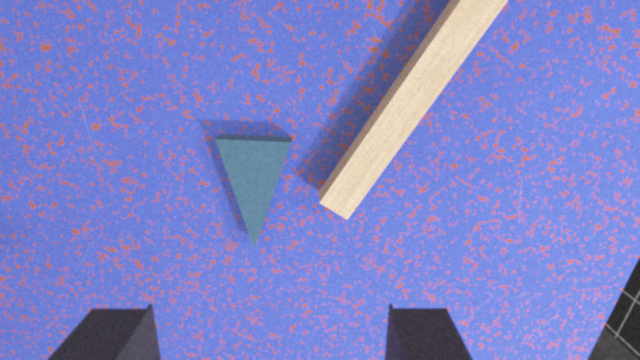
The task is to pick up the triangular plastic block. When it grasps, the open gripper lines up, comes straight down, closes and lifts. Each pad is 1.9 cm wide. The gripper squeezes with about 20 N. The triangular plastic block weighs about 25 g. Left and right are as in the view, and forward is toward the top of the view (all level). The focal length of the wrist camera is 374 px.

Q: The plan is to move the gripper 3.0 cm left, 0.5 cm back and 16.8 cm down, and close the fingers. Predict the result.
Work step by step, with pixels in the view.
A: Open fingertips: (213, 163) and (295, 164)
Their height above the table: 0.6 cm
Way in: clear.
The fingers overlap it by 0.9 cm from their tips.
Width at the pads: 4.2 cm
Once gripped, the pads press on it about 15° from head-on.
Weight: about 25 g
Center of mass: (255, 175), 0.8 cm horizontally from the middle of where it's gripped
The pads can hold that.
Answer: It's held firmly, and lifts cleanly.

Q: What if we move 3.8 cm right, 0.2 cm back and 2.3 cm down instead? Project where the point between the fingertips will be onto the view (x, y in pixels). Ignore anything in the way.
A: (407, 288)

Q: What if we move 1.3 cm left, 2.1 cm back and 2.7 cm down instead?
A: (244, 330)
